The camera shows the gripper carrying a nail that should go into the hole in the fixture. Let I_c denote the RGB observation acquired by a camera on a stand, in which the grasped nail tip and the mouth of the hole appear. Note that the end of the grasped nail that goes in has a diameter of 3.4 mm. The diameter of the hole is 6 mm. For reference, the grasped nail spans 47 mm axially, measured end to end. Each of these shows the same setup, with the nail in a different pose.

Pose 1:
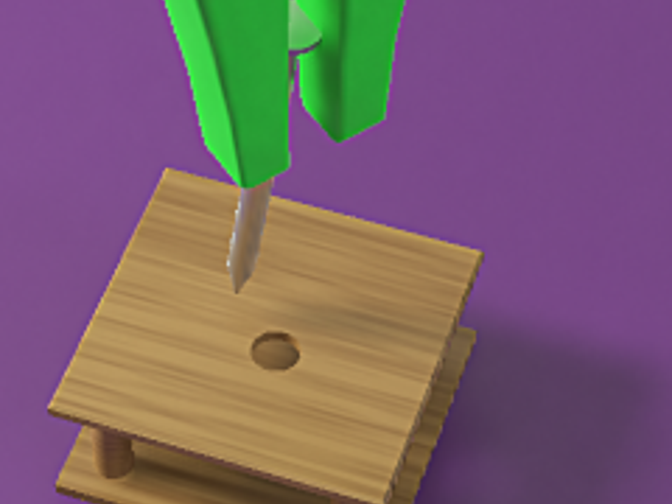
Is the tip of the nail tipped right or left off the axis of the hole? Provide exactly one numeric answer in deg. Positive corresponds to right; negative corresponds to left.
-7
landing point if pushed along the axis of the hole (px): (236, 304)

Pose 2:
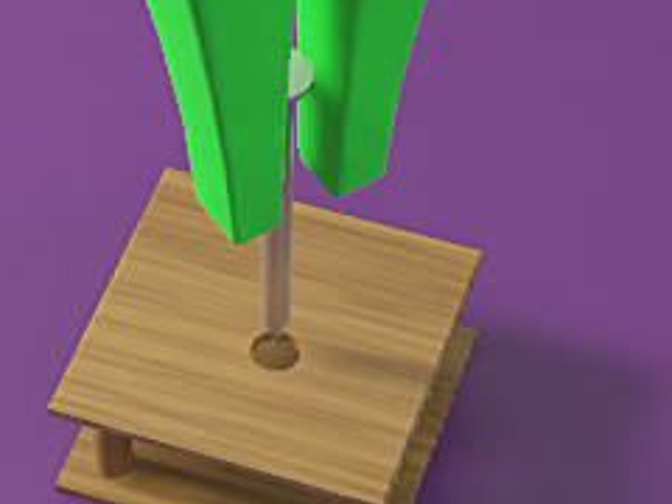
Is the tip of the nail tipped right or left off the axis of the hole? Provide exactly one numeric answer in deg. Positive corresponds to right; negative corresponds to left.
0
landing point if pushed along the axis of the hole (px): (275, 351)

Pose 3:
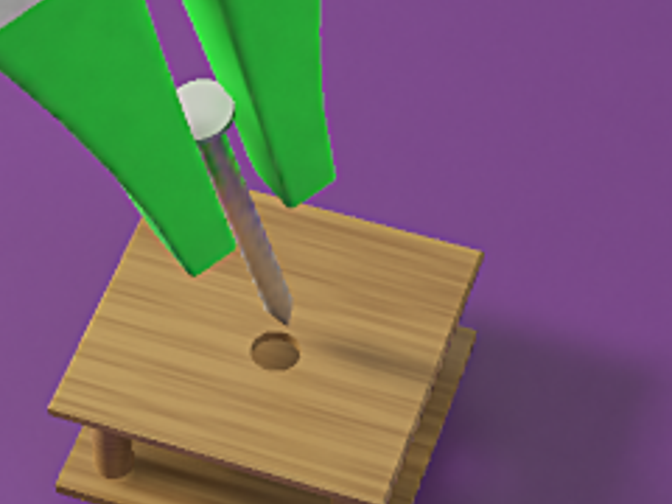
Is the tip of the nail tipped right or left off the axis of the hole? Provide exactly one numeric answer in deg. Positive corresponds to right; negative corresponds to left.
12
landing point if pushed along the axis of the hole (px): (287, 335)

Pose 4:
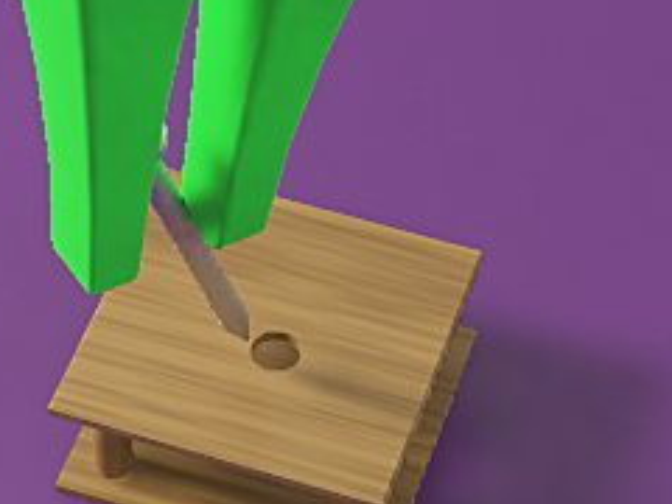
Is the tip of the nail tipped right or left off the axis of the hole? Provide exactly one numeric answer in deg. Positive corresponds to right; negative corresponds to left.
15
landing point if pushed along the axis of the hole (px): (246, 357)

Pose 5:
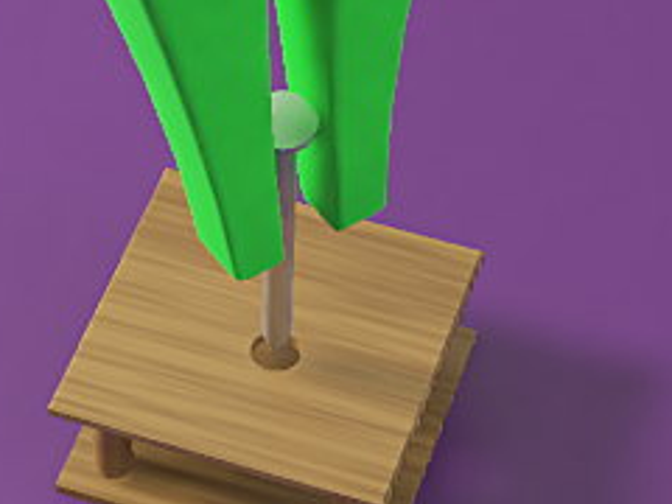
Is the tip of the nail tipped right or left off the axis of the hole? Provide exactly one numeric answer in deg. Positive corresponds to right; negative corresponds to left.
-1
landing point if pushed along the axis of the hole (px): (276, 355)

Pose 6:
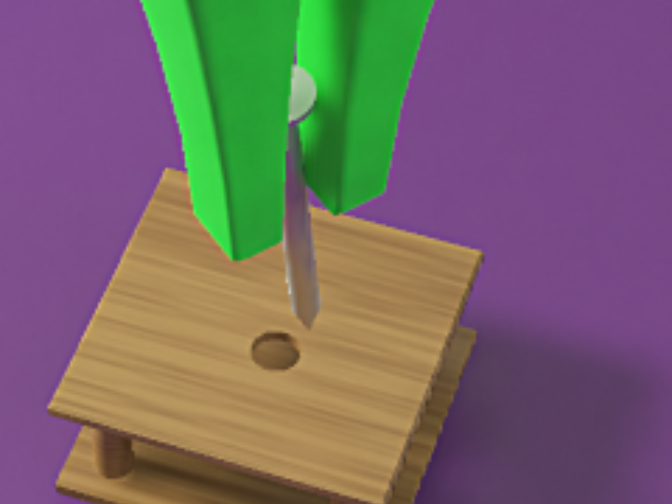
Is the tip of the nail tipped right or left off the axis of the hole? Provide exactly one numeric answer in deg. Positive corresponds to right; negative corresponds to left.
4
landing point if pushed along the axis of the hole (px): (307, 374)

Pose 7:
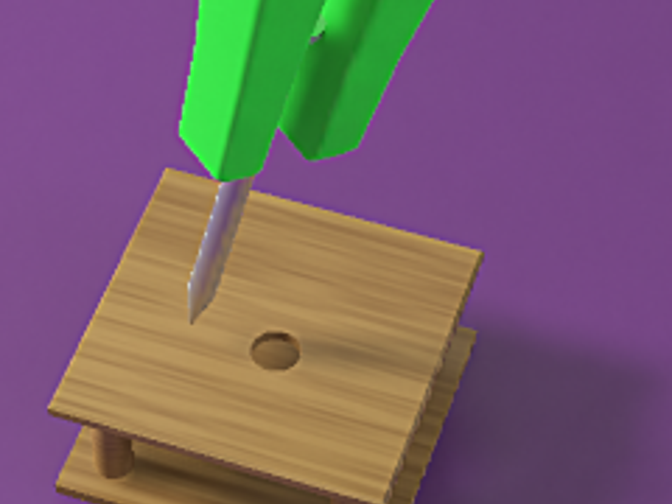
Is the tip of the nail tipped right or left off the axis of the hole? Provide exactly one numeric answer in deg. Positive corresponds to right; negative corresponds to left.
-14
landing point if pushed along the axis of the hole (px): (191, 338)

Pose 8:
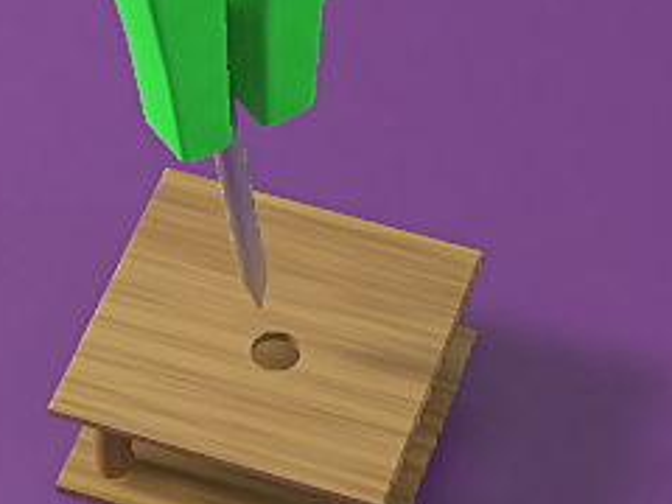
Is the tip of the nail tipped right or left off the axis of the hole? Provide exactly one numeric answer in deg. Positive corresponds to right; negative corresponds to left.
9
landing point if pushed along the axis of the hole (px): (260, 342)
